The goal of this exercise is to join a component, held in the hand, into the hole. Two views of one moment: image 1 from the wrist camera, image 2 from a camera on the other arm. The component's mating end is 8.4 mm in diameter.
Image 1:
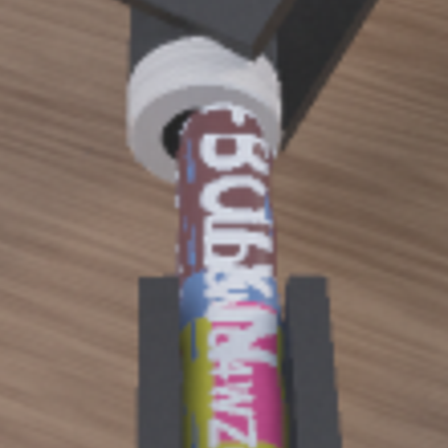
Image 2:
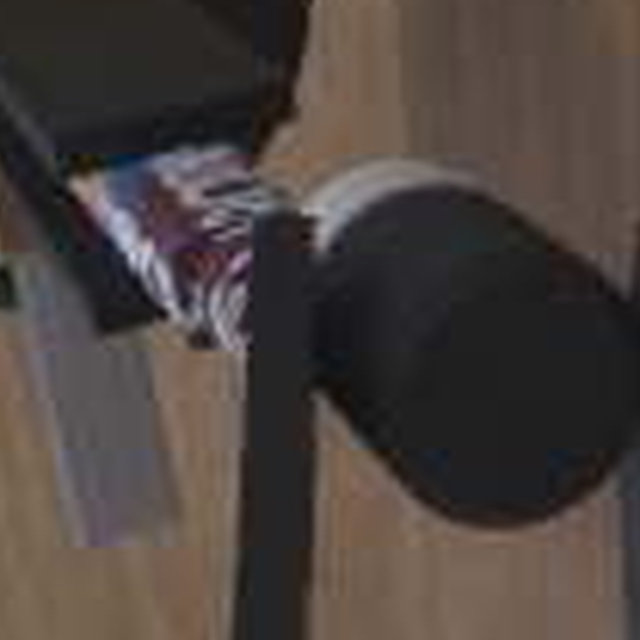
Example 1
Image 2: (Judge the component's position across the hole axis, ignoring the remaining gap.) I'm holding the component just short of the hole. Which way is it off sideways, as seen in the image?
Left.
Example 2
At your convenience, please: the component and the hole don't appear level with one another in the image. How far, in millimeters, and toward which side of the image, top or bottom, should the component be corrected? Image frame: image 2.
Toward the top, 2.8 mm
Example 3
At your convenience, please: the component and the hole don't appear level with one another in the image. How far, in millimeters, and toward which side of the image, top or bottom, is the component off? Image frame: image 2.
Toward the bottom, 2.8 mm
